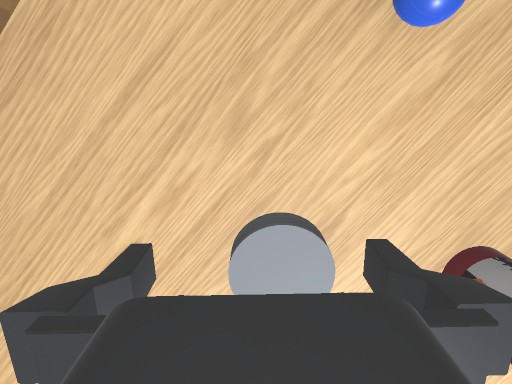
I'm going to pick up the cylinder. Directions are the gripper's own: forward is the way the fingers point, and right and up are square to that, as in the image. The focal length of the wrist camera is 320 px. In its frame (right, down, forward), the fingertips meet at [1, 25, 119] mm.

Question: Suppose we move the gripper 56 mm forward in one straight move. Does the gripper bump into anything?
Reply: No

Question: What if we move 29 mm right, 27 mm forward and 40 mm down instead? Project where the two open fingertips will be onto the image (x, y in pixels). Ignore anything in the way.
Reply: [239, 307] and [398, 304]

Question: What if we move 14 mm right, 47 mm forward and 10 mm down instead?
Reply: [210, 233] and [360, 230]

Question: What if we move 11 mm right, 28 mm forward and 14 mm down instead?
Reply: [199, 259] and [366, 256]
